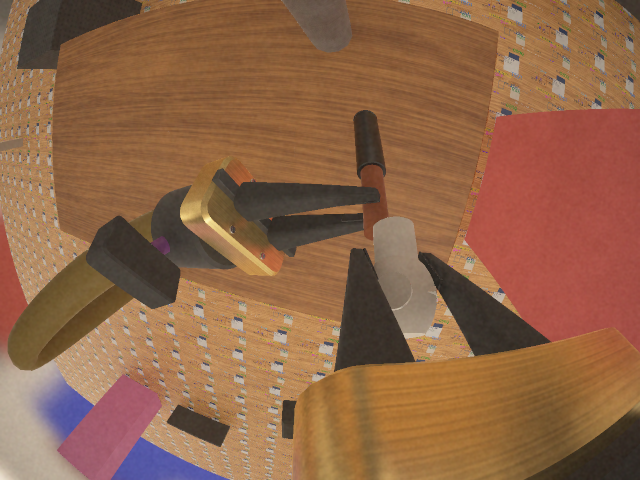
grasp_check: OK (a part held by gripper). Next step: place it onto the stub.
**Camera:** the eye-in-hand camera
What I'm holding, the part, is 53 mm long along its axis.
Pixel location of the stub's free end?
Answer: (377, 233)

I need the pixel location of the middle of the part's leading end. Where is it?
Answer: (393, 227)

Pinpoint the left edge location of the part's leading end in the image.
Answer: (372, 229)

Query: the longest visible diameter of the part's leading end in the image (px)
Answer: 41

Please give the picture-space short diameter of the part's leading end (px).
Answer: 20

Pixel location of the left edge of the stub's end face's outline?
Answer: (364, 234)

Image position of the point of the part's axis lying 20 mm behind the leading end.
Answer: (396, 265)

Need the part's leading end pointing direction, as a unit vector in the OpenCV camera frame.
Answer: [0.03, -0.89, 0.45]

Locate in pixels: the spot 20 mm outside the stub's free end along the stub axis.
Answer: (379, 267)

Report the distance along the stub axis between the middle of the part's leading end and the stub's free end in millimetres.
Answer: 1.6 mm

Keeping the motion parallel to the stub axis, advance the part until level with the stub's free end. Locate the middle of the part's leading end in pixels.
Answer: (392, 224)

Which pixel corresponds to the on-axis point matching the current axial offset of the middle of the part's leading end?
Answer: (377, 236)

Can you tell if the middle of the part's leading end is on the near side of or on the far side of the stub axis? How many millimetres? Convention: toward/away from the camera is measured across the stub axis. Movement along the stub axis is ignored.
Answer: 6.4 mm to the near side

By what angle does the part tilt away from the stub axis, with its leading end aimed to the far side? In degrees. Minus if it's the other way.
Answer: -7

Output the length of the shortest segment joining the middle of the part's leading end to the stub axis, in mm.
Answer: 10.5
